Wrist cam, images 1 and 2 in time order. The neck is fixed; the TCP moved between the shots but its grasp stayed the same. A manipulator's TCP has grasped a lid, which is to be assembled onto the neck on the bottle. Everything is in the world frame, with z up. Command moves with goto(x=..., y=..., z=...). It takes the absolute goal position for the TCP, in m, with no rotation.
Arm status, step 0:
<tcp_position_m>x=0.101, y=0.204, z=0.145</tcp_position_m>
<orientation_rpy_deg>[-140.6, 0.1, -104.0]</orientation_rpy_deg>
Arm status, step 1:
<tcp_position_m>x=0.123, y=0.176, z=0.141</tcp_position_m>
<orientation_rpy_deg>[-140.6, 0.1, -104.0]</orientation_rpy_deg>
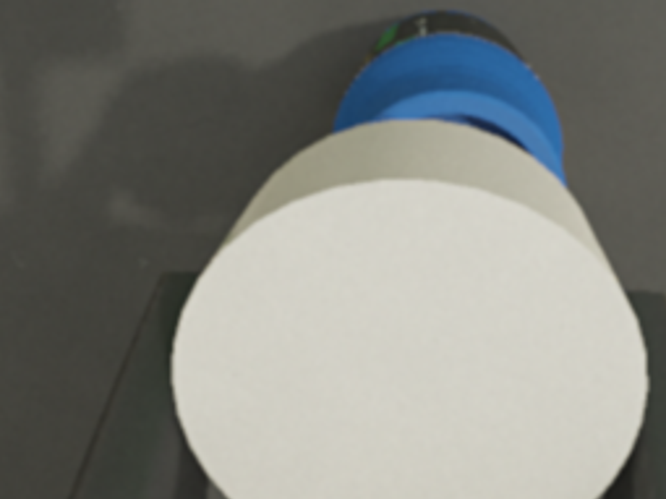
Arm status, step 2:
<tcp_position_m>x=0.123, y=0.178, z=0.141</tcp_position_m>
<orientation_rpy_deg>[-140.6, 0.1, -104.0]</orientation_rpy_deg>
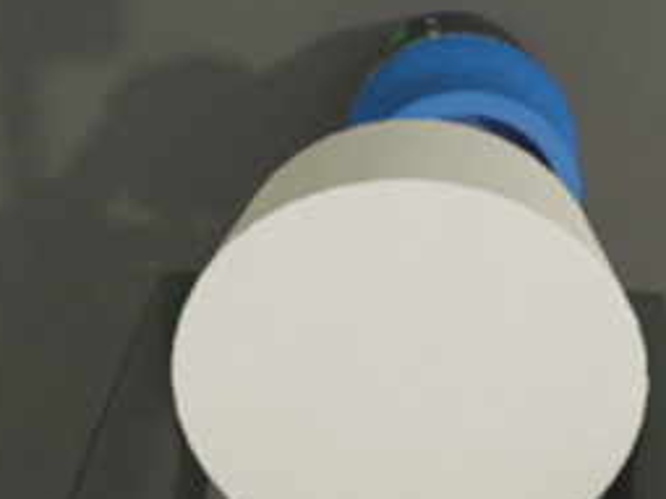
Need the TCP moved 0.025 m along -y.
goto(x=0.123, y=0.153, z=0.141)
